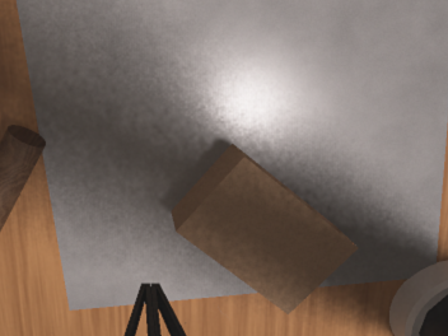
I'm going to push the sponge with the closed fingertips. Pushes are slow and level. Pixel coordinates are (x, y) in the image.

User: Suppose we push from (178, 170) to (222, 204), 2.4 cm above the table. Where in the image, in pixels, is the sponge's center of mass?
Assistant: (260, 228)

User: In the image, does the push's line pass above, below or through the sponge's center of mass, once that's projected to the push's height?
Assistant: Through it

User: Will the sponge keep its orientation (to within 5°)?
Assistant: Yes.
